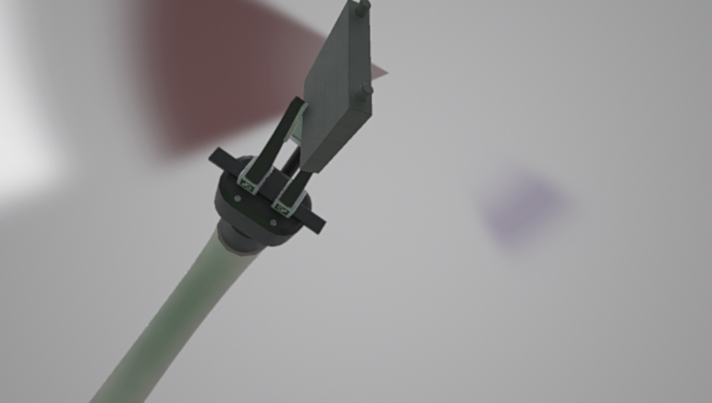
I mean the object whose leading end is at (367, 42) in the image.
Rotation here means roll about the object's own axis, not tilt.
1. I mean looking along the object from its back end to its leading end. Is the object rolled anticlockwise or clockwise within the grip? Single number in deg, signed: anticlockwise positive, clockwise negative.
-28.8

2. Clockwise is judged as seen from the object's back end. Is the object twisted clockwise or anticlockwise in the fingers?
clockwise
